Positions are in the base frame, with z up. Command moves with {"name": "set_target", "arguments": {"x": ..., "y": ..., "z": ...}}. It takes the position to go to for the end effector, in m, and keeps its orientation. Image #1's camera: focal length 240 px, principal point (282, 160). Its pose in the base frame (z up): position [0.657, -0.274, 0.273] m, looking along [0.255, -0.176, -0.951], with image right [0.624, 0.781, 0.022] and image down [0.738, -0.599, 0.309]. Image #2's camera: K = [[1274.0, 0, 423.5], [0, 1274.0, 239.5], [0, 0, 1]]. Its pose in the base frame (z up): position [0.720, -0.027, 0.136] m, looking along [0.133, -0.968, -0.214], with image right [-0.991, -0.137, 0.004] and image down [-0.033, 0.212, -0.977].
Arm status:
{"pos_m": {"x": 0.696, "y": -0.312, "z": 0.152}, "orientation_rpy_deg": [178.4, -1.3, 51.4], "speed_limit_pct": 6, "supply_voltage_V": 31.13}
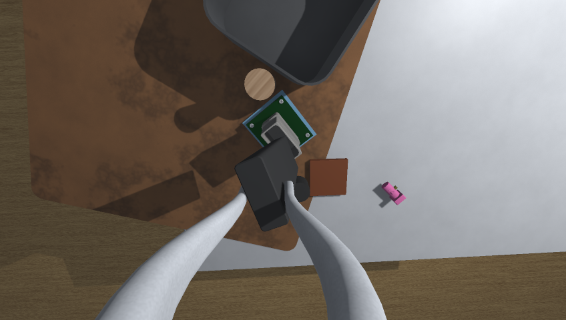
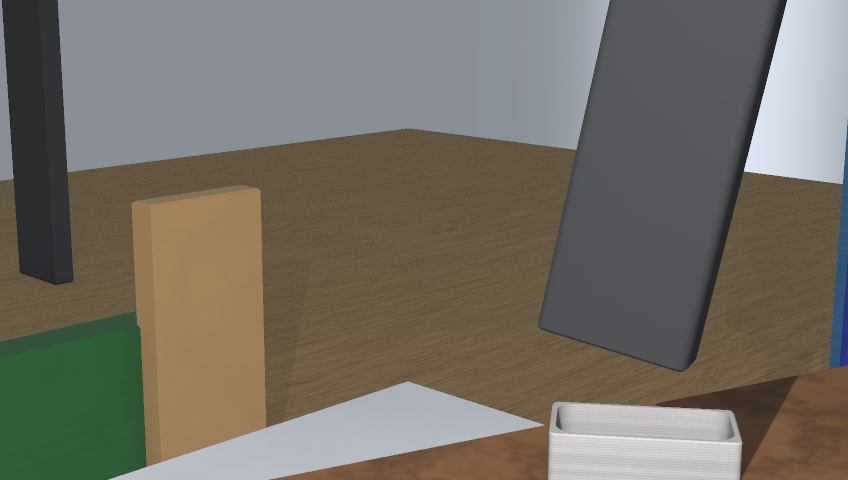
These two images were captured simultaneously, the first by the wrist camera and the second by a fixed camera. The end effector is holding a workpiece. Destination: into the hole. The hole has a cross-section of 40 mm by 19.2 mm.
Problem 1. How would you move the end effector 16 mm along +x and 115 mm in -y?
{"name": "set_target", "arguments": {"x": 0.712, "y": -0.427, "z": 0.152}}
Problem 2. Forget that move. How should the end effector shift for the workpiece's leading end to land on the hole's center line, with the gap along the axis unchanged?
{"name": "set_target", "arguments": {"x": 0.689, "y": -0.311, "z": 0.152}}
